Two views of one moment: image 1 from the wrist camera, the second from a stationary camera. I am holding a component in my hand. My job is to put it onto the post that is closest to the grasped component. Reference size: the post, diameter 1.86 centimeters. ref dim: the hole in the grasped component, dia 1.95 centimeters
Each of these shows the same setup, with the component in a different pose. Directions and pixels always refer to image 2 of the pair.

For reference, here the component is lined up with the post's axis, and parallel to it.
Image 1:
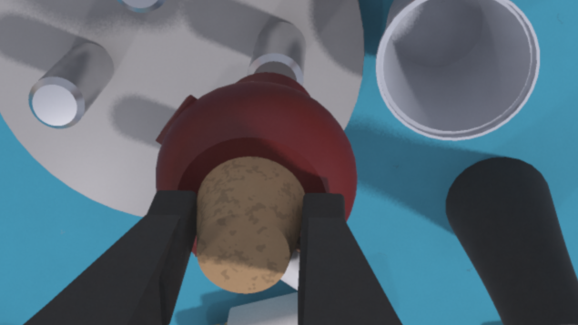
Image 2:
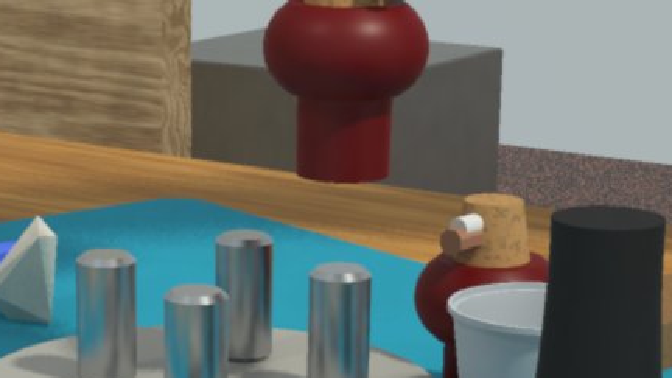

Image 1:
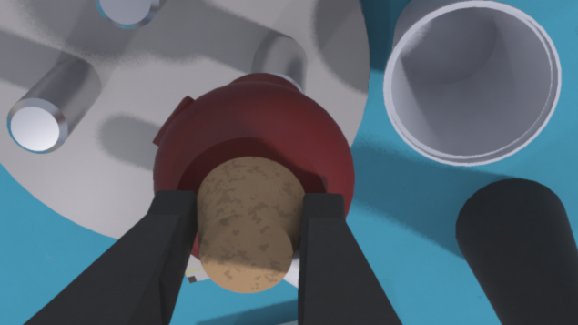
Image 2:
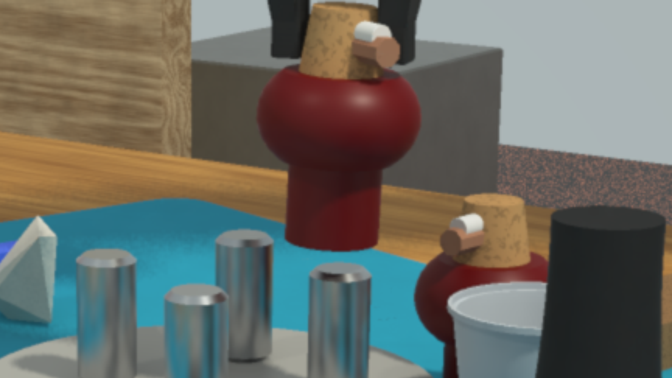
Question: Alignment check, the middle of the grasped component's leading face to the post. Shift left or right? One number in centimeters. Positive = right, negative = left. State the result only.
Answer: +0.29
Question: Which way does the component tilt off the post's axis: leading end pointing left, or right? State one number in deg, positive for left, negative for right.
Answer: +2
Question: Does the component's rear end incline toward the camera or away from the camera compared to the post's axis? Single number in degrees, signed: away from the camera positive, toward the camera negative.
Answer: 0
